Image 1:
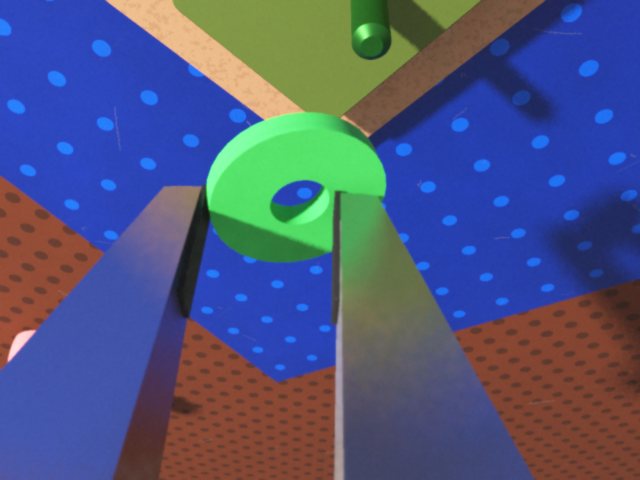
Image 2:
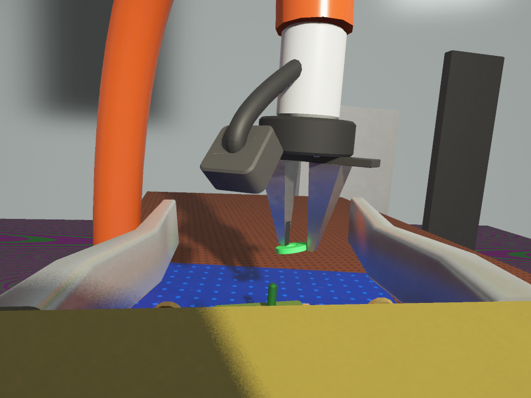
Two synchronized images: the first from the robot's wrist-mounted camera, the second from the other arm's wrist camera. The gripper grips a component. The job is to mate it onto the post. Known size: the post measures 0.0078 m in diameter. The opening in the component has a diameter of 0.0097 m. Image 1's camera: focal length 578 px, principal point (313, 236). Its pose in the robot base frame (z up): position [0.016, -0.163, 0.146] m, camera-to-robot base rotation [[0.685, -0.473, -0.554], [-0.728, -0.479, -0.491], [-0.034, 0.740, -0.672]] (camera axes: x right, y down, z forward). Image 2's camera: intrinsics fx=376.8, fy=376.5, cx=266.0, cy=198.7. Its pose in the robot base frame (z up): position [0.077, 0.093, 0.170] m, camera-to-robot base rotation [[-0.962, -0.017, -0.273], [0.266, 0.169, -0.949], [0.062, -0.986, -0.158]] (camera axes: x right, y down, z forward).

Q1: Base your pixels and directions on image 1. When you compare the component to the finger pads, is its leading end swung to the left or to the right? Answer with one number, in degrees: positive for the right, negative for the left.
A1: -15
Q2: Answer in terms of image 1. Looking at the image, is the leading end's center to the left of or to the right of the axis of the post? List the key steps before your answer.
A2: Leading end at (294, 184), post at (371, 46)
Gap along the axis ≈ 31.6 mm
Pushed straight on, it lands at (302, 78)
Its miss has a component of 68.5 px to the left
Scale that way ≈ 5.08 px/mm
Offset = 68.5 / 5.08 = 13.5 mm
So: Left
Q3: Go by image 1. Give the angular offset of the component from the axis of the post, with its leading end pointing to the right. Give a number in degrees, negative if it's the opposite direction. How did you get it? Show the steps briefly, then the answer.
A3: Leading end at (294, 184)
10 mm back along its center line: (307, 227)
If it were straight, that would be at (290, 228)
The difference has a component of 16.5 px to the right
At about 6.51 px/mm, that's 16.5 / 6.51 = 2.5 mm
Its tail end leans asin(2.5 / 10) = 14° that way, so its leading end points to the left
So: -14
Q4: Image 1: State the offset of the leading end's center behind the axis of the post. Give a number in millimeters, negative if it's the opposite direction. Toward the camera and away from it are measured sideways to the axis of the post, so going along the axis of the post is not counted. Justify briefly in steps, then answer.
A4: Image 1: leading end at (294, 184), post at (371, 46)
Image 2: leading end at (292, 250), post at (273, 283)
Let g be the gap along the axis, d the offset away from image 1's camera, and s the offset to the right in image 1
s ≈ -13.5 mm
In image 1 it looks 20.3 mm out along the axis: 0.49 g + 0.86 d + 0.1 s = 20.3
In image 2 it looks 29.3 mm out along the axis: 0.93 g + 0.33 d + 0.17 s = 29.3
Solving: g = 31.4 mm, d = 7.3 mm
So: 7.3
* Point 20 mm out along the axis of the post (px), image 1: (375, 108)
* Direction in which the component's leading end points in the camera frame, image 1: [-0.22, -0.72, 0.66]
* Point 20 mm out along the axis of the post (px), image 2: (274, 261)
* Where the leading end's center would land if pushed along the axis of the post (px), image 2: (290, 285)
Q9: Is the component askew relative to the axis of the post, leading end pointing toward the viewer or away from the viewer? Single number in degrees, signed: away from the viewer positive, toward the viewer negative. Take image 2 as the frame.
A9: -7
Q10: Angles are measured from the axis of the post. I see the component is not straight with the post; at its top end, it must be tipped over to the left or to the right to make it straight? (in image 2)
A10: It must be tipped to the right.
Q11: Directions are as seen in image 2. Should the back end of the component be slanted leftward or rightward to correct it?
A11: It should be slanted rightward.
